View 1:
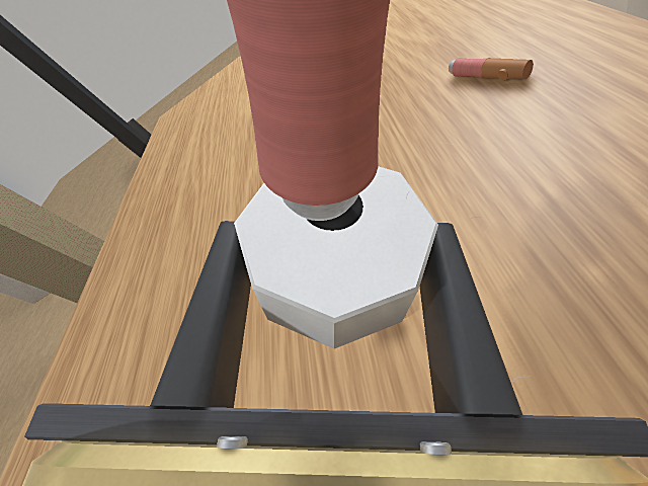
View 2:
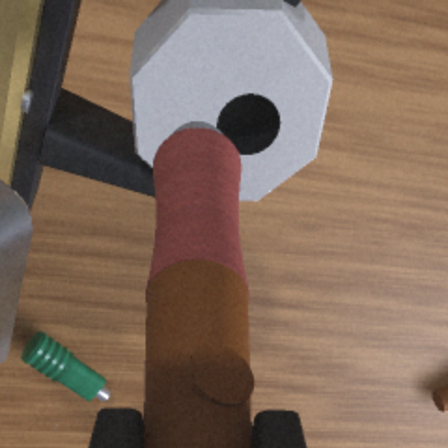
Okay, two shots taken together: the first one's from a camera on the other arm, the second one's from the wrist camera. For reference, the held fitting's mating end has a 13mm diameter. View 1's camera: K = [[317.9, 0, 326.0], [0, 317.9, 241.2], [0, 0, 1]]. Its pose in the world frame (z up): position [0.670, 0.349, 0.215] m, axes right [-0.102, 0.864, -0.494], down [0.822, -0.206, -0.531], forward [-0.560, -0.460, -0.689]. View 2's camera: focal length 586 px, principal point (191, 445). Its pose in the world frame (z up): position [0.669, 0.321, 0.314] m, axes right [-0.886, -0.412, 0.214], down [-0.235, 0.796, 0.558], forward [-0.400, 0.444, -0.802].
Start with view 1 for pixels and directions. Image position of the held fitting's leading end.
(320, 194)
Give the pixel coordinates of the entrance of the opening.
(332, 205)
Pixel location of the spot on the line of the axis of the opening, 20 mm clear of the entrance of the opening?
(332, 137)
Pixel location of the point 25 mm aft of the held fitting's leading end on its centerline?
(311, 29)
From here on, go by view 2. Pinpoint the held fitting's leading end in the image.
(197, 147)
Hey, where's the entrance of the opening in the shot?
(248, 125)
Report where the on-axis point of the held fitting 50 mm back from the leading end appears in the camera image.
(197, 335)
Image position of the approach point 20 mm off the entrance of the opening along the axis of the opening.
(251, 181)
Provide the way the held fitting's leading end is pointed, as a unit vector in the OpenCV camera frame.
[0.00, -0.87, 0.49]
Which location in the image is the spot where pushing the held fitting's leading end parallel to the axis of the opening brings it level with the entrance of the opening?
(198, 94)
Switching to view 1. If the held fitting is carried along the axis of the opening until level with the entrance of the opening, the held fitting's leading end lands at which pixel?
(323, 253)
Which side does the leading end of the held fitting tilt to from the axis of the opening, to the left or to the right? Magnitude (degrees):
0°
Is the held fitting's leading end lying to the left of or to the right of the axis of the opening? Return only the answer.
Left
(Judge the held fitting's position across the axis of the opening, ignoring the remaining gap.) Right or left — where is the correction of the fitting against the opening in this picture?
Right
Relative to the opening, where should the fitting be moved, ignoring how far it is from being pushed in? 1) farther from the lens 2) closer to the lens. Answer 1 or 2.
1
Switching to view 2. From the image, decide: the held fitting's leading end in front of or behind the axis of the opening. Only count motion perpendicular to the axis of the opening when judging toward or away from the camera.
In front
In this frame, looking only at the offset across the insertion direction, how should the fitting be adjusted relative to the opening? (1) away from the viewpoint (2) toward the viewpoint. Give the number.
1
